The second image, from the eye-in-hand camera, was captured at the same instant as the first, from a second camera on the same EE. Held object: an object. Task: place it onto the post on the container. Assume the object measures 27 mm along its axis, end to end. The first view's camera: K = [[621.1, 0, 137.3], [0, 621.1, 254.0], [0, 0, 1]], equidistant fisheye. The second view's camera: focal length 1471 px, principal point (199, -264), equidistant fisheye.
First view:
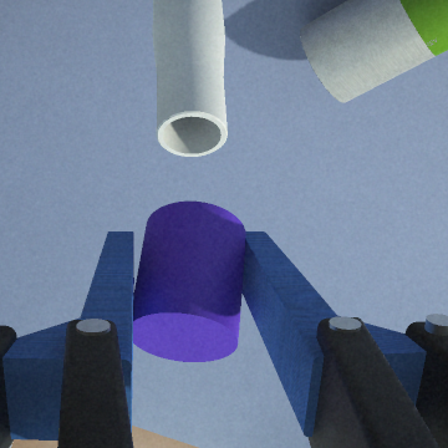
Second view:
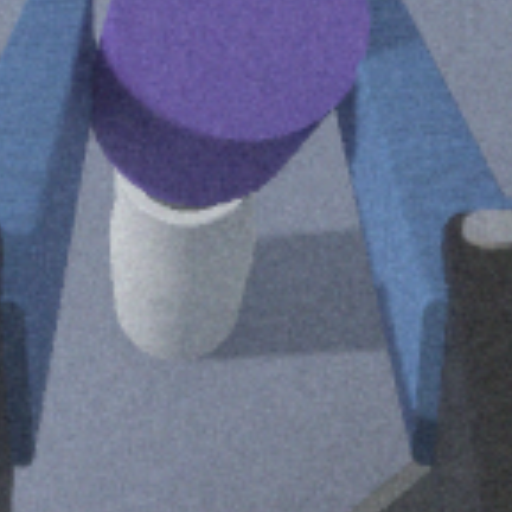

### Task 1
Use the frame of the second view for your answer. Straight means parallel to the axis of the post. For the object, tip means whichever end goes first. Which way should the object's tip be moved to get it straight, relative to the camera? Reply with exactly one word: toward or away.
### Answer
toward
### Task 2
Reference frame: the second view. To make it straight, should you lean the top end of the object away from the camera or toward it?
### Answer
away
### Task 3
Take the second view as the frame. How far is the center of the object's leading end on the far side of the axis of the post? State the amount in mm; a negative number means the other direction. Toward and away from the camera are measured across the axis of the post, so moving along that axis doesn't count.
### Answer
-4.9
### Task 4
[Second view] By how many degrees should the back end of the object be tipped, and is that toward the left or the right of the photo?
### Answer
7.2°, toward the left.
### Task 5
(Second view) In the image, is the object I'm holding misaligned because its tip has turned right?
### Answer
No
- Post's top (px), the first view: (192, 135)
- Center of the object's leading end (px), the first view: (196, 231)
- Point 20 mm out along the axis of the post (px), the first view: (193, 199)
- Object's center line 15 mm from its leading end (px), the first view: (188, 289)
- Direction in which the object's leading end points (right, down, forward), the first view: [0.15, -0.83, 0.54]
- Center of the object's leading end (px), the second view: (196, 100)
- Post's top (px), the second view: (188, 153)
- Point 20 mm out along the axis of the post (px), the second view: (193, 96)
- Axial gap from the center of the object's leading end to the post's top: 31.9 mm
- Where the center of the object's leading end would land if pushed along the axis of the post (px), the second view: (188, 190)
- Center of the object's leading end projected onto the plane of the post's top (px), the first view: (193, 123)
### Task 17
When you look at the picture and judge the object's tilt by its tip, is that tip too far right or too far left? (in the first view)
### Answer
The tip is too far right.
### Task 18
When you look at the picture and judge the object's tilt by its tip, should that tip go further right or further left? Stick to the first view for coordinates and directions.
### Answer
The tip should go further left.
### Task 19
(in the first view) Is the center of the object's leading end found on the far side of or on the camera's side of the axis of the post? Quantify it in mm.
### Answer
4.9 mm to the camera's side
